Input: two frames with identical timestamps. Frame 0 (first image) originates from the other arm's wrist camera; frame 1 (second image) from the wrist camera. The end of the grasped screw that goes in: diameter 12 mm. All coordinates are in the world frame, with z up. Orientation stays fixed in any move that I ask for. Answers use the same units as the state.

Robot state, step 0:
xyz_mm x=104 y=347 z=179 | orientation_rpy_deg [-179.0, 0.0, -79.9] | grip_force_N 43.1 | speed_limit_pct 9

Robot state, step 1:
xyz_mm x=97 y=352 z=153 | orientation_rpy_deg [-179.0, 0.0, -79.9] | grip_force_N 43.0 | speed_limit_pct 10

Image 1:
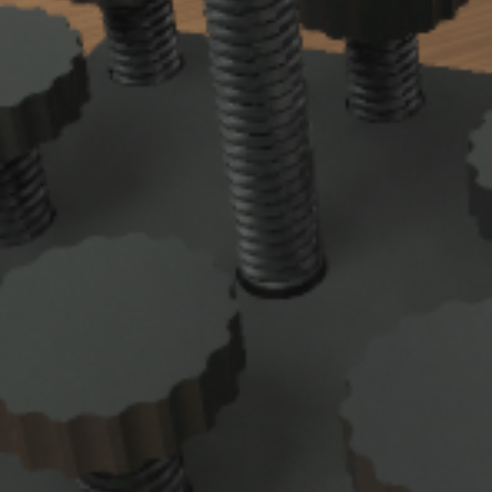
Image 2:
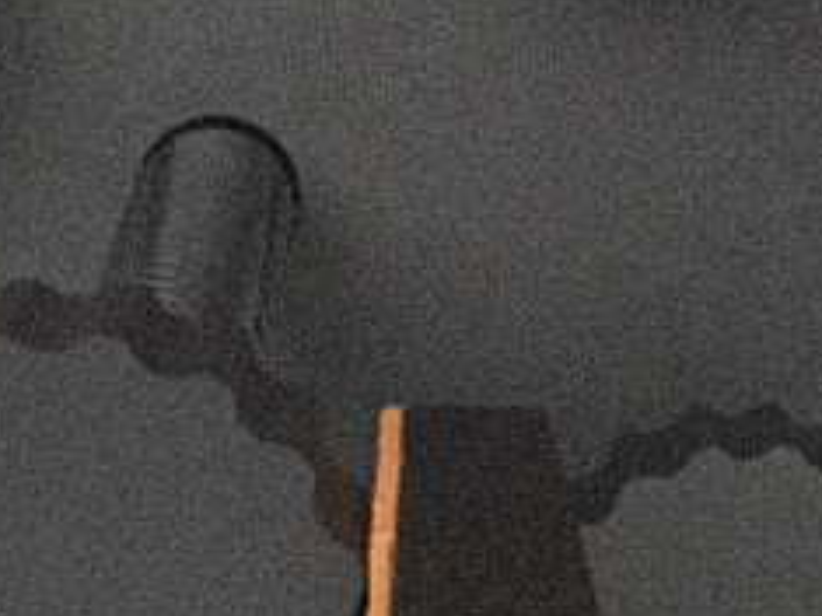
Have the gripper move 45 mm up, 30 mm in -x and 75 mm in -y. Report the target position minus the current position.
x=-30 y=-75 z=45
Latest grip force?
43.0 N
